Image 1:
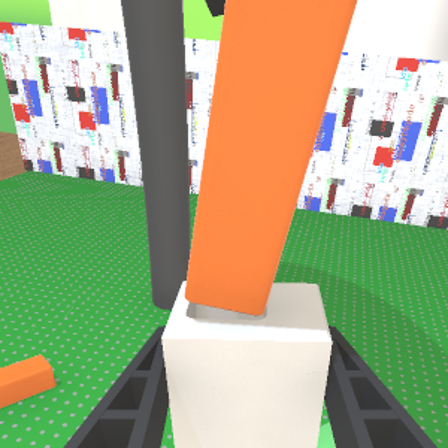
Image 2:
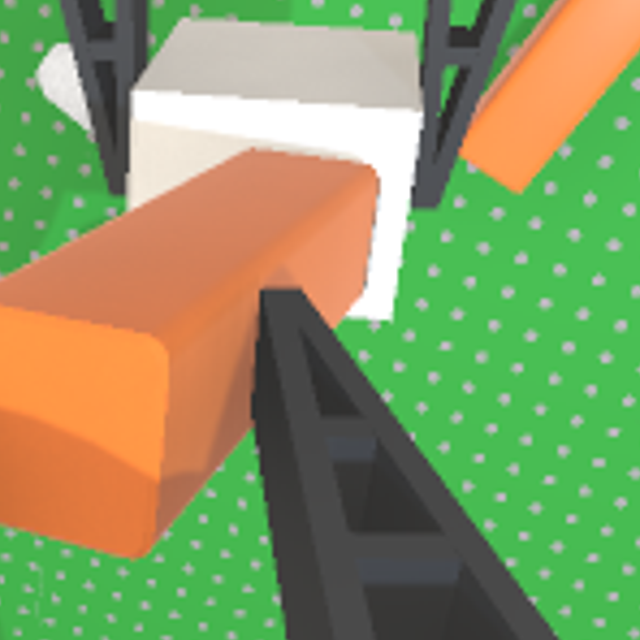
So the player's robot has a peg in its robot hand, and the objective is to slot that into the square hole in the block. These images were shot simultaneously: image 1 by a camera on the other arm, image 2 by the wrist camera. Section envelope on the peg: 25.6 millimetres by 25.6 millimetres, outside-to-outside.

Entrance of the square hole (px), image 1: (227, 300)
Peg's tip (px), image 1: (226, 288)
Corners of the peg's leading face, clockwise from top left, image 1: (196, 263), (262, 277), (260, 316), (185, 301)
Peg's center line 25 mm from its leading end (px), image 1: (242, 217)
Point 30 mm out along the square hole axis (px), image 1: (226, 212)
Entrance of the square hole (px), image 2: (300, 230)
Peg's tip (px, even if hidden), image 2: (300, 225)
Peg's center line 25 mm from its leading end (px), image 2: (262, 256)
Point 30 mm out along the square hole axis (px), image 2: (289, 295)
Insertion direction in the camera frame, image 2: [0.22, -0.47, 0.86]
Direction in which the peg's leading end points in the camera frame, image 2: [0.41, -0.32, 0.85]
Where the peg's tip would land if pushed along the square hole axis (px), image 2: (302, 213)
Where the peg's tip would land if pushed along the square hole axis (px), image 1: (227, 305)

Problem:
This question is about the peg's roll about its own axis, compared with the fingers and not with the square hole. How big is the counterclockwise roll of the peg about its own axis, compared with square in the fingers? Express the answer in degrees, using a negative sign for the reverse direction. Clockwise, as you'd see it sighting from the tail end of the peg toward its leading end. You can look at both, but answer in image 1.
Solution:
-3

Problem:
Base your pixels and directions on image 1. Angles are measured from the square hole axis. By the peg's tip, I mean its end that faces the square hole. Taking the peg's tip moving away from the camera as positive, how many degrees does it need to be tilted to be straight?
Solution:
-8°

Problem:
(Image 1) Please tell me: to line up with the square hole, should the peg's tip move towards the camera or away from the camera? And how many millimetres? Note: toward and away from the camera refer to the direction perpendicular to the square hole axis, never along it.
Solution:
3 mm away

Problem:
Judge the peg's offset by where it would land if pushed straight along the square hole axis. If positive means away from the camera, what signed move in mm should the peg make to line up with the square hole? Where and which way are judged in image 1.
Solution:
+3 mm

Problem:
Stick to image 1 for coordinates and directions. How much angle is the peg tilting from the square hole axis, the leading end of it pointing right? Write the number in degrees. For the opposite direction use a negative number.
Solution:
-11

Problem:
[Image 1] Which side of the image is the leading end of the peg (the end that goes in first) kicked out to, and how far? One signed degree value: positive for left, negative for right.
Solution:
11°
